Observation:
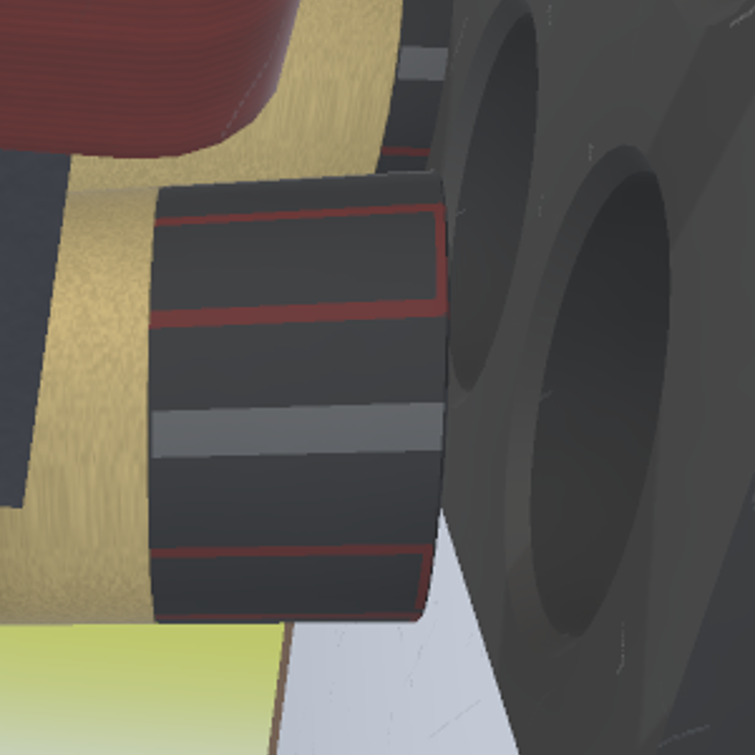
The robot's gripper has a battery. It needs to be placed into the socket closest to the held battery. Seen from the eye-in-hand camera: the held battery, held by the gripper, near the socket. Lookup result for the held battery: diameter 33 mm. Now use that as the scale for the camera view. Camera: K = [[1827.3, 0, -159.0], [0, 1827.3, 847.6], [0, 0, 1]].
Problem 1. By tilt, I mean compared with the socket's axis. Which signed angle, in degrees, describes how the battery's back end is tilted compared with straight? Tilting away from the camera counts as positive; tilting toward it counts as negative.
+6.9°

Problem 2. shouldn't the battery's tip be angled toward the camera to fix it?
no

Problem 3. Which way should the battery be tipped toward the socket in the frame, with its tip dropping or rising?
dropping

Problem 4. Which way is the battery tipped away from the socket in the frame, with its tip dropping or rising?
rising

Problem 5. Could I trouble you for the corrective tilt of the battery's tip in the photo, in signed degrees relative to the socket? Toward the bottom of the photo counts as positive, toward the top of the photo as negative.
+5.2°
